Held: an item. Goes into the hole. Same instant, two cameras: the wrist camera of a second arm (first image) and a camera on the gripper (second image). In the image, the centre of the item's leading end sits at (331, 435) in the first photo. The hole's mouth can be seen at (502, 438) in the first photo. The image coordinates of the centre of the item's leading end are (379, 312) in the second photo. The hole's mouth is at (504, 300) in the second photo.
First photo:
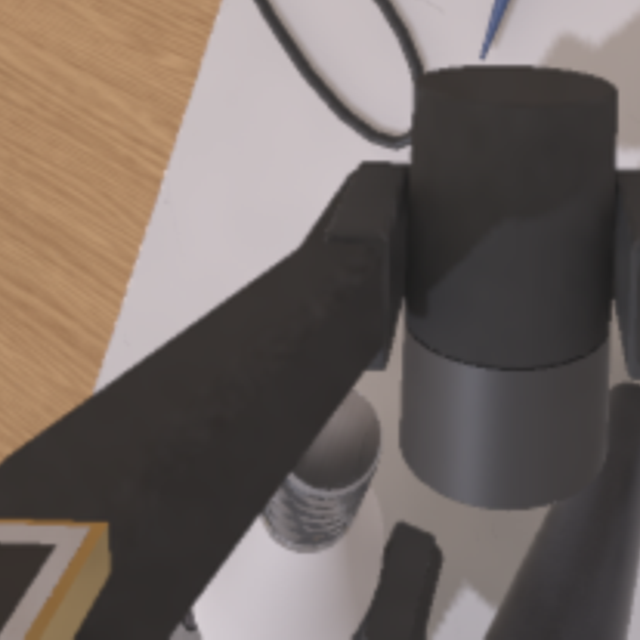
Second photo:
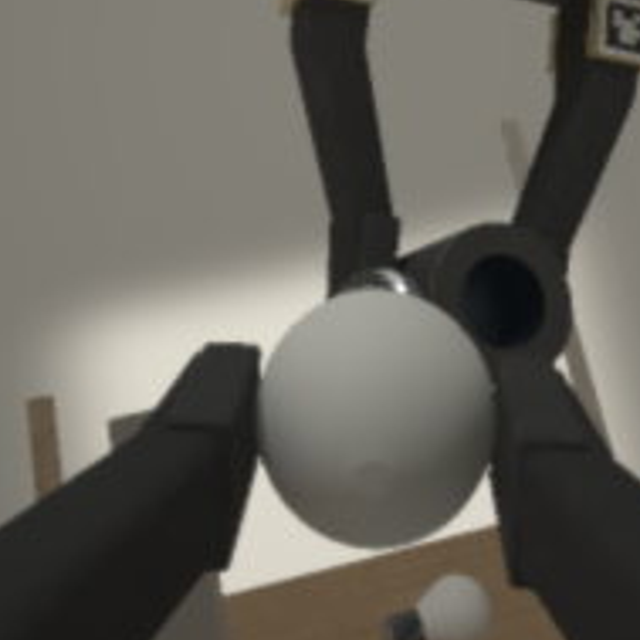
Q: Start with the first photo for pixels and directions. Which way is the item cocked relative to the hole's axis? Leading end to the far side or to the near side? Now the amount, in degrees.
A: 30° to the near side
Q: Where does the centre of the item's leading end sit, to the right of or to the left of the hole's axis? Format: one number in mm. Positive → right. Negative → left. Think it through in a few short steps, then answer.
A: Leading end at (331, 435), hole at (502, 438)
Gap along the axis ≈ 4.3 mm
Pushed straight in, it lands at (332, 407)
Its miss has a component of 171.5 px left
Scale that way ≈ 6.63 px/mm
Offset = 171.5 / 6.63 = 25.9 mm
Answer: -25.9
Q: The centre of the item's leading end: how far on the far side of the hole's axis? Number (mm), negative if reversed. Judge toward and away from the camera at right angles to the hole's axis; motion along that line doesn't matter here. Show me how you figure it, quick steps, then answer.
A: The first photo: leading end at (331, 435), hole at (502, 438)
The second photo: leading end at (379, 312), hole at (504, 300)
Let g be the gap along the axis, d the offset away from the first photo's camera, and s the offset to the right in the first photo
s ≈ -25.9 mm
In the first photo it looks 0.8 mm out along the axis: 0.85 g - 0.52 d - 0.06 s = 0.8
In the second photo it looks -2.8 mm across the axis (down is positive): 0.92 d + 0.4 s = -2.8
Solving: g = 4.1 mm, d = 8.2 mm
Answer: 8.2
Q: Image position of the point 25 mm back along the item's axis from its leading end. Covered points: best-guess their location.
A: (301, 517)
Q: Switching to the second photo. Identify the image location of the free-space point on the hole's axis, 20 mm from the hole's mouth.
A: (556, 288)
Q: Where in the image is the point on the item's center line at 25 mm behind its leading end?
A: (376, 374)
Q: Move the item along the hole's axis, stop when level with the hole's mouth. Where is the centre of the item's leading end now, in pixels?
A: (371, 314)
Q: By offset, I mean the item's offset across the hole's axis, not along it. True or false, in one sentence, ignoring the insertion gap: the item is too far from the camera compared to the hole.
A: False, it is not too far from the camera.
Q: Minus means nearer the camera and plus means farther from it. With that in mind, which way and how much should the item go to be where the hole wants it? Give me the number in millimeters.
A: +26.9 mm
